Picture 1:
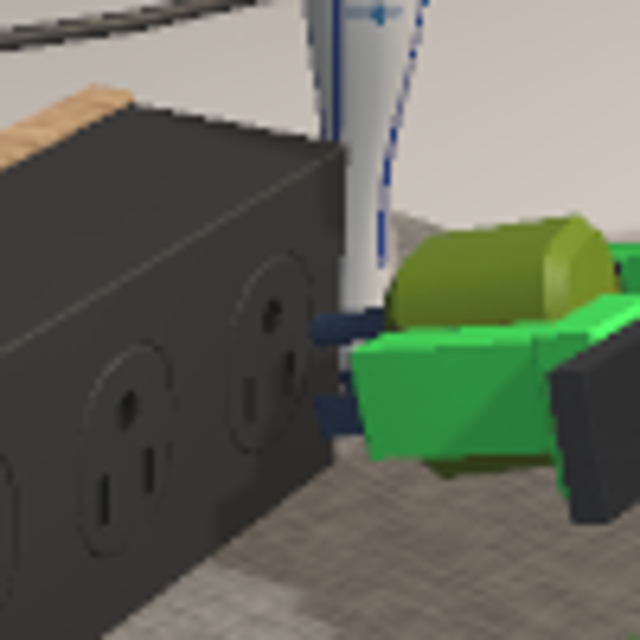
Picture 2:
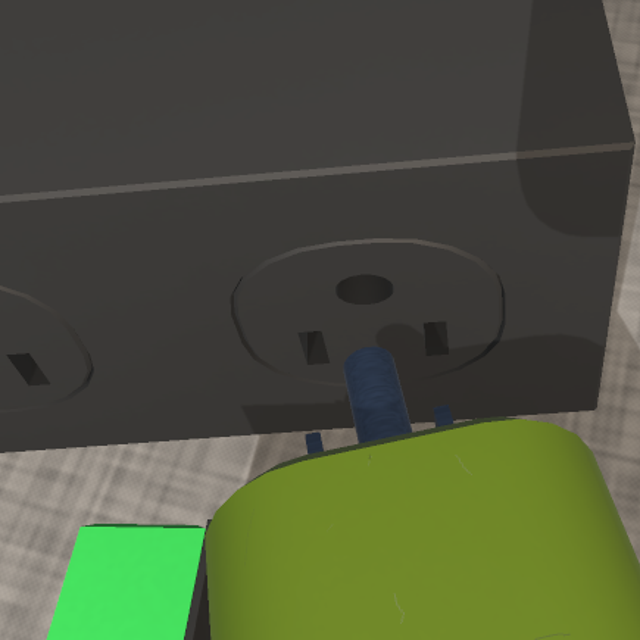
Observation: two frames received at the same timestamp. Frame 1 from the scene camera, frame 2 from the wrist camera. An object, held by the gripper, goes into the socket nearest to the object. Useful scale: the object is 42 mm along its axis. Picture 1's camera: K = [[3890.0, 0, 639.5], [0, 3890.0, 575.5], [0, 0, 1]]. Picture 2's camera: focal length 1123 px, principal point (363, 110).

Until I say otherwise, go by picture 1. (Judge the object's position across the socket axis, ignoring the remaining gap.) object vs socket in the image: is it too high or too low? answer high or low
low

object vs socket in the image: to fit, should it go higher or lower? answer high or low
high

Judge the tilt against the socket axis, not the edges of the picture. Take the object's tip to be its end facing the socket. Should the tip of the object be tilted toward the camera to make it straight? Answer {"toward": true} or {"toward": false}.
{"toward": false}

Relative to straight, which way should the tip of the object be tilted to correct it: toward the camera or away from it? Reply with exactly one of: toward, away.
away

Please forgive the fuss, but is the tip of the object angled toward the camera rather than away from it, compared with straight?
Yes

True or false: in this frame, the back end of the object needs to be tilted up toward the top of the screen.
False
